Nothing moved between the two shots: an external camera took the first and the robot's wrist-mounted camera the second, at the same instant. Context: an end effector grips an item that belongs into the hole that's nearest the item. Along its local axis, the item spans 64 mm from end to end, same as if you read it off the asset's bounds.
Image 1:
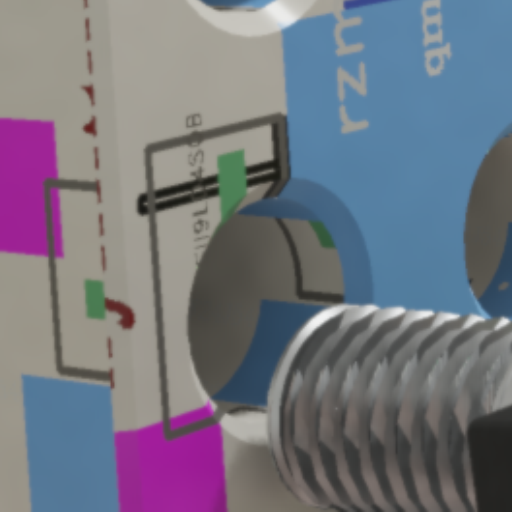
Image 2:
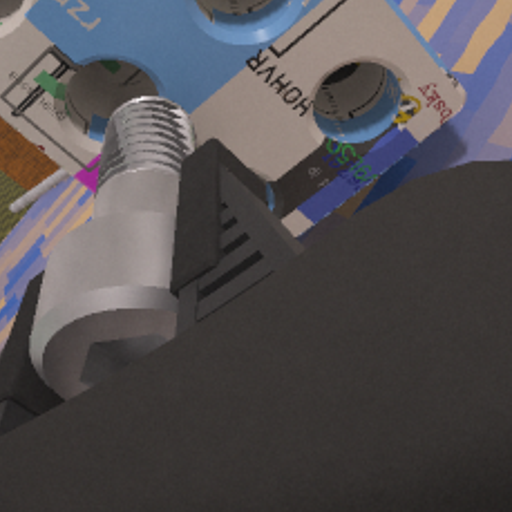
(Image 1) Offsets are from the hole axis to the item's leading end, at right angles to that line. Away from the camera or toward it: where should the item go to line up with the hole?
Toward it
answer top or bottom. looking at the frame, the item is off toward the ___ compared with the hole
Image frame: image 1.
bottom
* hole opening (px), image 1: (283, 311)
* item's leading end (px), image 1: (332, 404)
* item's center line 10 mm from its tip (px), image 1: (411, 415)
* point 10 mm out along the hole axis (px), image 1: (361, 319)
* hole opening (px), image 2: (110, 107)
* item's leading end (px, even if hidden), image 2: (150, 133)
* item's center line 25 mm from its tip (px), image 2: (147, 203)
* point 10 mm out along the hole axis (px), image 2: (106, 130)
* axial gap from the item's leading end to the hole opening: 2.9 mm
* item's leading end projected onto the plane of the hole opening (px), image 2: (151, 126)
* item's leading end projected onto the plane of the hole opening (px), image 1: (310, 401)
